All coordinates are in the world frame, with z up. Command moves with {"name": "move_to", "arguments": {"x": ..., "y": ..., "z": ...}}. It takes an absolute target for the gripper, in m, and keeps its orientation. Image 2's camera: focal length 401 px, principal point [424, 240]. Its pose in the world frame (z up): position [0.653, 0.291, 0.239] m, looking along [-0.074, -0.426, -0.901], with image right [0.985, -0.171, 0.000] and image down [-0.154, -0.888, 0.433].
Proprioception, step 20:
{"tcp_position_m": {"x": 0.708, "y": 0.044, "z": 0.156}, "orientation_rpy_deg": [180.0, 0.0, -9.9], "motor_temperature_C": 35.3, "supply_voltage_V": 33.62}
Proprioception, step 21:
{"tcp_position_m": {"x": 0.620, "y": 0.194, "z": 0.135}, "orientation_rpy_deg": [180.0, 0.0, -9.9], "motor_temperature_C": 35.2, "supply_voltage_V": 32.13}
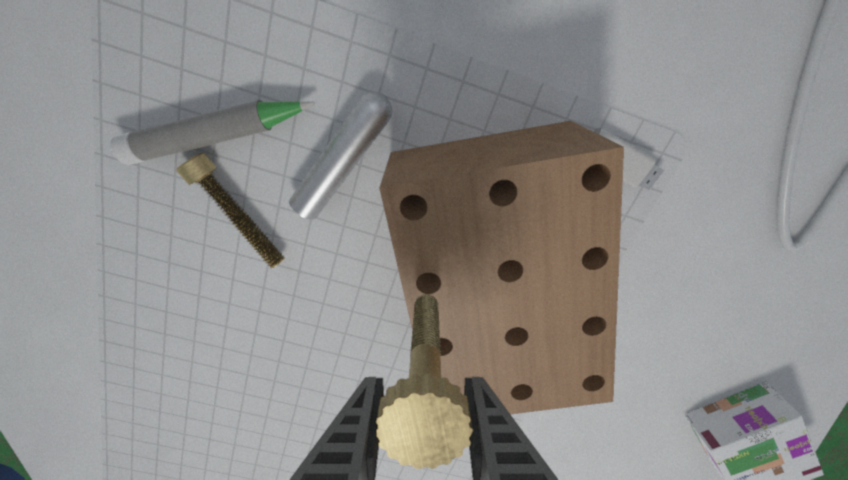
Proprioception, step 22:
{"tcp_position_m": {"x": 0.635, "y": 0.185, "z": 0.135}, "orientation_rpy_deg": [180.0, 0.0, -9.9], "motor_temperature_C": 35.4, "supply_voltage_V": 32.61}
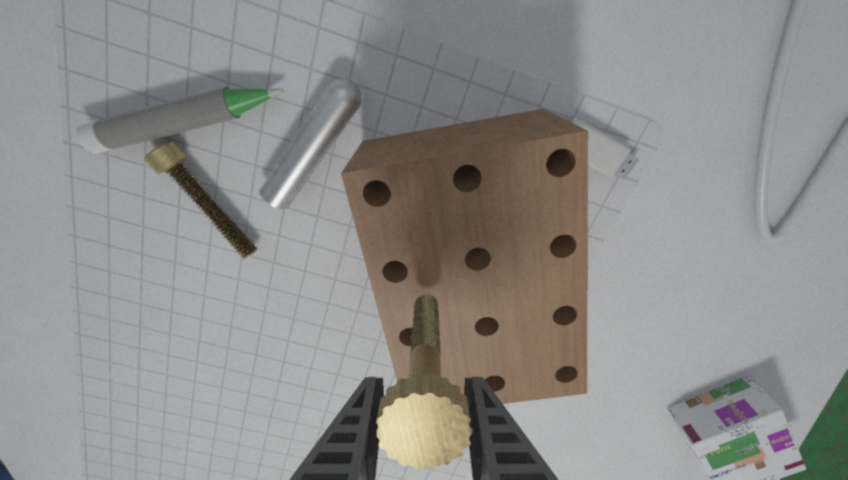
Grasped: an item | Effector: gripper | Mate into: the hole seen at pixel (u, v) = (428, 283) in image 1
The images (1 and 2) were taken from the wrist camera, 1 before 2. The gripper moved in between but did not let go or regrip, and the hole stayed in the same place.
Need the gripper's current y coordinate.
0.185 m

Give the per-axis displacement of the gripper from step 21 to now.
{"x": 0.015, "y": -0.009, "z": 0.000}

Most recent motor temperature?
35.4 C
